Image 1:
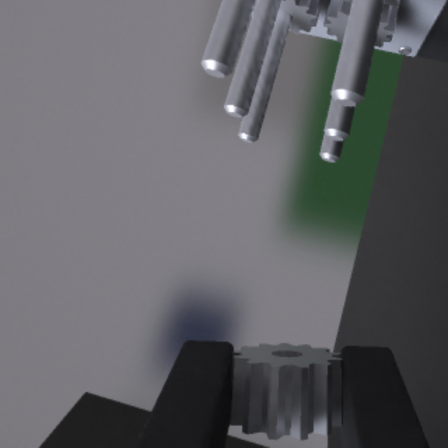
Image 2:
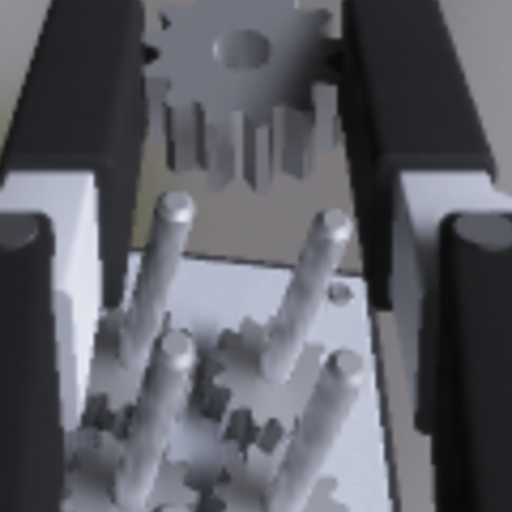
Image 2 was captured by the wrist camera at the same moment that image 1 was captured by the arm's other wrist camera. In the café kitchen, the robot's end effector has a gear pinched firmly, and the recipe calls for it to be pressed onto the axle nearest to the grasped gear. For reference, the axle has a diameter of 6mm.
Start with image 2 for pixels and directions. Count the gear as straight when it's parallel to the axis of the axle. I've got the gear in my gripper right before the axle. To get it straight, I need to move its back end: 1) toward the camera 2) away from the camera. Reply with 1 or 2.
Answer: 2
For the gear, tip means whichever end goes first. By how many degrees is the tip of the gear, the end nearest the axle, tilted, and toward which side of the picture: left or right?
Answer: 12° to the right
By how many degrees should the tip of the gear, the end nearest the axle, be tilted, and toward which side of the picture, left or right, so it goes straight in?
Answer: 12° to the left
